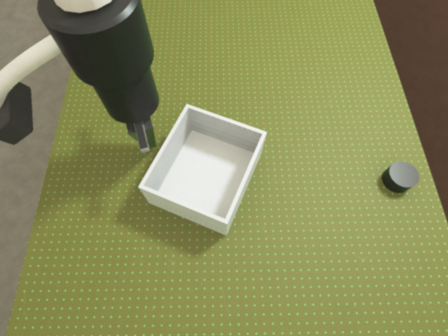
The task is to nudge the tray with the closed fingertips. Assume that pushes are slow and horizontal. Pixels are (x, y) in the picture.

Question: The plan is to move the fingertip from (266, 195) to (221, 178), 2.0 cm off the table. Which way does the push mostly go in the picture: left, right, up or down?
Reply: left

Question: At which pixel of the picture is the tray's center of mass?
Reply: (206, 171)

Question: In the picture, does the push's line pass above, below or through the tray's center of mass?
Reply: Through it

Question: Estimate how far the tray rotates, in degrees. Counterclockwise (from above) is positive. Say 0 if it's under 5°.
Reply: 0
